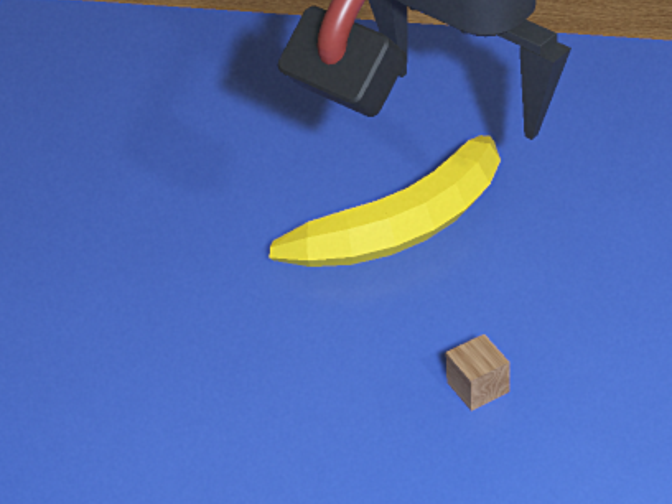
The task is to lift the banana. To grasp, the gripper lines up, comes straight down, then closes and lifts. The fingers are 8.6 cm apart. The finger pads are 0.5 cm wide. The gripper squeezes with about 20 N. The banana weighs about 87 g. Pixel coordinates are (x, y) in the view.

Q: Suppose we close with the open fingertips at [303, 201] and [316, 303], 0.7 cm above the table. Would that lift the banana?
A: Yes.
